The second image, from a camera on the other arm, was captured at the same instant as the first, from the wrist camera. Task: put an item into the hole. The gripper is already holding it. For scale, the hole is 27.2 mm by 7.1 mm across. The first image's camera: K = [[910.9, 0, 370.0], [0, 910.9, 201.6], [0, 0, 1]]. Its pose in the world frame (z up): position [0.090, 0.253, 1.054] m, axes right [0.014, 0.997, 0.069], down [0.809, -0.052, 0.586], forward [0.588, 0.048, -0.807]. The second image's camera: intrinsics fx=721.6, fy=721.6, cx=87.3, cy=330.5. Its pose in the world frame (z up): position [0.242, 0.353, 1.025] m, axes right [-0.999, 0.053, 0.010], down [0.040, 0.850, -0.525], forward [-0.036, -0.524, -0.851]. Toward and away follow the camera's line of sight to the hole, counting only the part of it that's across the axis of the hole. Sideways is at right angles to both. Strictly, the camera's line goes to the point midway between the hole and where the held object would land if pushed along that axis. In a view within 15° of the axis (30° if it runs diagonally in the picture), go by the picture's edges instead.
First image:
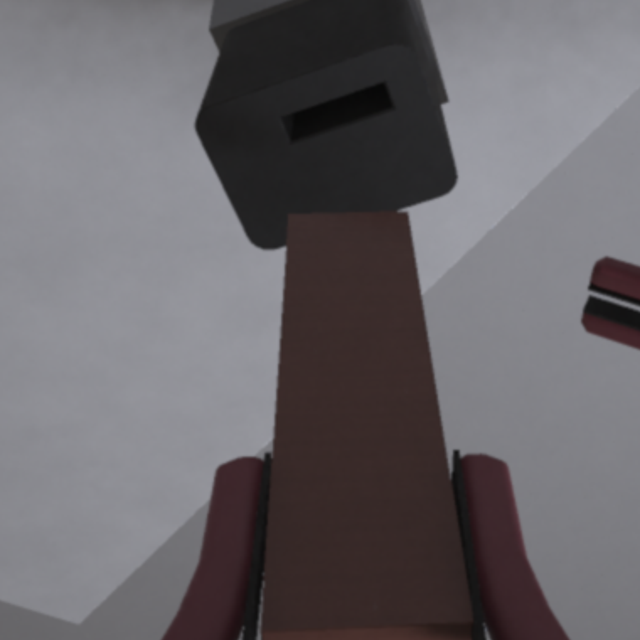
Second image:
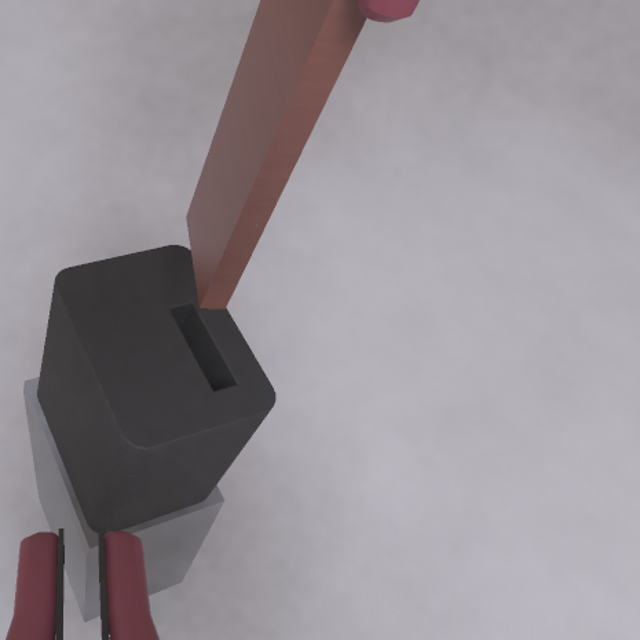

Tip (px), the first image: (348, 223)
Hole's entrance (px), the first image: (336, 113)
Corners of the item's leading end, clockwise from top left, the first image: (288, 213), (408, 210), (407, 232), (289, 235)
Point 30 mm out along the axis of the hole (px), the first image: (335, 167)
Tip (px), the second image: (204, 261)
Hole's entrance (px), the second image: (202, 344)
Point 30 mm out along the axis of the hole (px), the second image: (236, 274)
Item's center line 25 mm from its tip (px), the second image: (237, 180)
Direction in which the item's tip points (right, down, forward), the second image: [-0.12, 0.55, 0.83]
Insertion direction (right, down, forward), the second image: [-0.13, 0.56, 0.82]
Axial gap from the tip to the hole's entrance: 37.0 mm
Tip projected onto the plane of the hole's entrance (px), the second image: (167, 351)
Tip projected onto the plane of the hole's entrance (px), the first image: (348, 149)
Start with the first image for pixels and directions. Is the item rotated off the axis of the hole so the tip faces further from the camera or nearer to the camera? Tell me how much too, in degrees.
1° nearer
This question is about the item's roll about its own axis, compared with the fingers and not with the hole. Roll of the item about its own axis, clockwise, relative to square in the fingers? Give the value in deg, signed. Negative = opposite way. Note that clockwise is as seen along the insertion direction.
0
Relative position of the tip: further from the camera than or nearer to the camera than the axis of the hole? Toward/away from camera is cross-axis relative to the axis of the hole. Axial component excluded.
Further
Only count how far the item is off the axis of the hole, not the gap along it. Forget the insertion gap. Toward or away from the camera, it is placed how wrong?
Too far away from the camera
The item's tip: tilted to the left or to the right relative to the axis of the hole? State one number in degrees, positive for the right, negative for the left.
-1
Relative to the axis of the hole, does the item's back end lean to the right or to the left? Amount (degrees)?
1° right
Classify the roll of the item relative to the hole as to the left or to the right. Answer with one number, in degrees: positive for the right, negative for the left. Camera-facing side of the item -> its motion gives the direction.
+19
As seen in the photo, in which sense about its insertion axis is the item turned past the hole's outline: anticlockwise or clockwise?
clockwise
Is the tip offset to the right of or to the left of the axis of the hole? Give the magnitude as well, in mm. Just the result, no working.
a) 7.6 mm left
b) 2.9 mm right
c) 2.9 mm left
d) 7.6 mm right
b
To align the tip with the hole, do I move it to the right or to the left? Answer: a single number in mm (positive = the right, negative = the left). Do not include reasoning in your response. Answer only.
-2.9
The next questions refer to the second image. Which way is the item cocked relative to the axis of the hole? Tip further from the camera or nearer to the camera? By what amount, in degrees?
1° further
